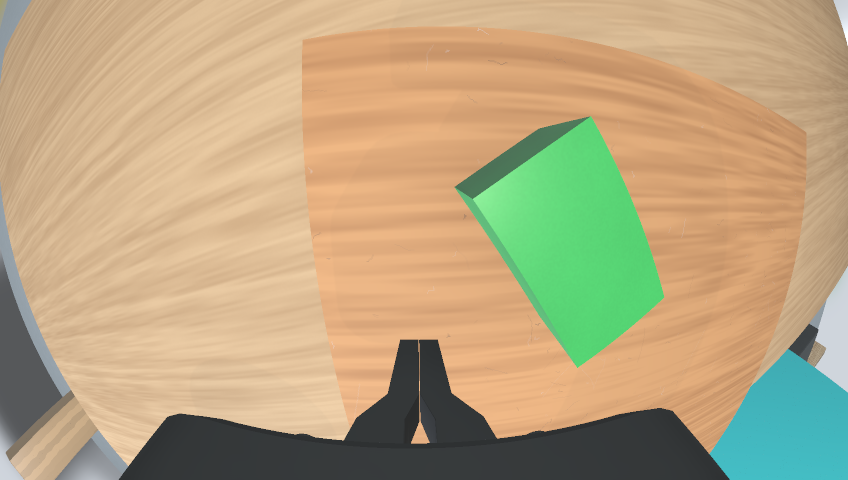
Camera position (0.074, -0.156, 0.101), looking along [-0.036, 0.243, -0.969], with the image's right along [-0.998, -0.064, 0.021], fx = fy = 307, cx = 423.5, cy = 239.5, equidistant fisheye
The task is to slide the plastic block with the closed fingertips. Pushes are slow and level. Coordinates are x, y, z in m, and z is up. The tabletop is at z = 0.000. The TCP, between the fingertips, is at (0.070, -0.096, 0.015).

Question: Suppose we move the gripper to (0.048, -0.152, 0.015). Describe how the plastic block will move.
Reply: It slides, and turns clockwise by about 30° (seen from above).

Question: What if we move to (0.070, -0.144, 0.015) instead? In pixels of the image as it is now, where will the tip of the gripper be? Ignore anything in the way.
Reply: (429, 207)
